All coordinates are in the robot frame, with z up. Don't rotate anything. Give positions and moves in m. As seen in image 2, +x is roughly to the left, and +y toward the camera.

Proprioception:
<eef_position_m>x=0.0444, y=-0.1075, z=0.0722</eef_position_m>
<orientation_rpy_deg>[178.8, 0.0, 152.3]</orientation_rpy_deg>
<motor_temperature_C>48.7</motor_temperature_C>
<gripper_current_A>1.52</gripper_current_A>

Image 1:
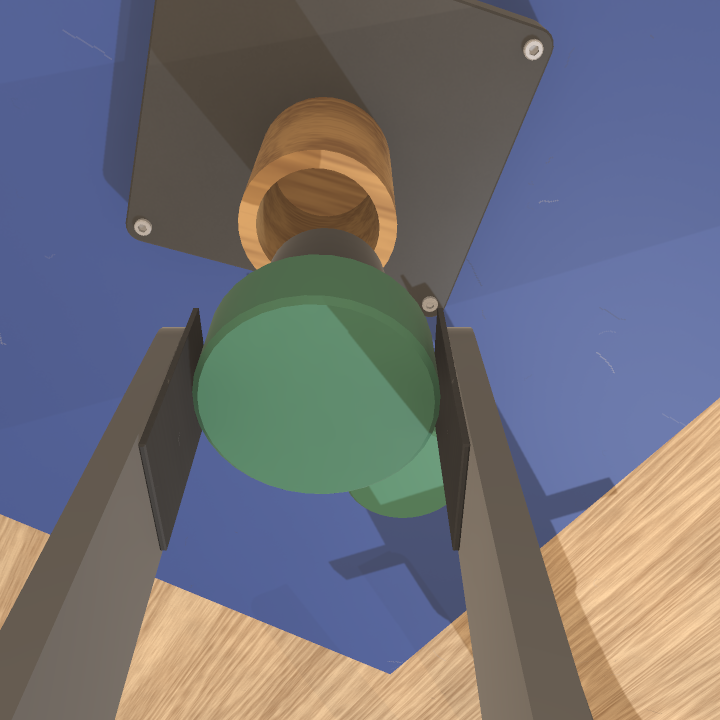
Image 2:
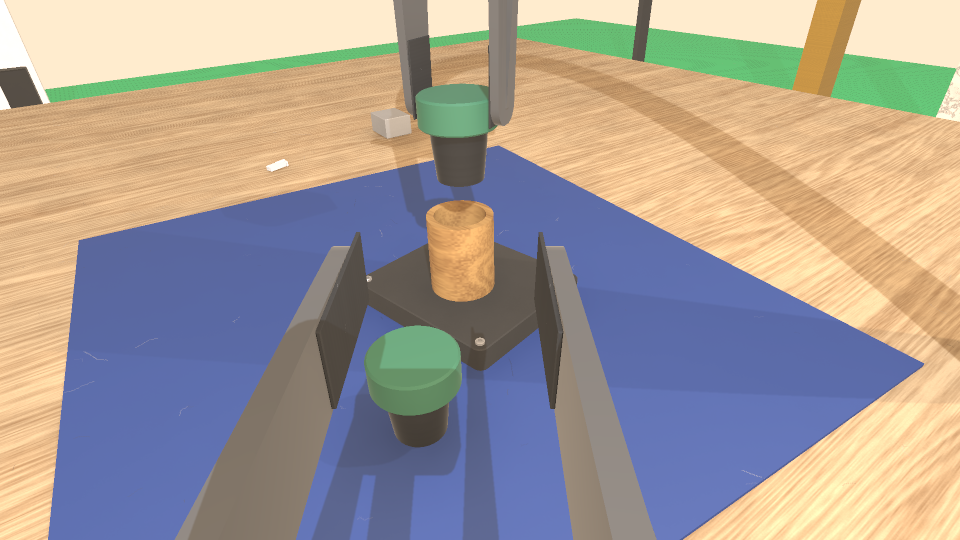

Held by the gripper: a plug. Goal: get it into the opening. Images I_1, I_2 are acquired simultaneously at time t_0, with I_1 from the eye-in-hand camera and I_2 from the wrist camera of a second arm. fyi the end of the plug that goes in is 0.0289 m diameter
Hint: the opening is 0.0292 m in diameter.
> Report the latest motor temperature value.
48.7 C

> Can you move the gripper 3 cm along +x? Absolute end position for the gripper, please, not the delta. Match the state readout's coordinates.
x=0.0744, y=-0.1075, z=0.0722
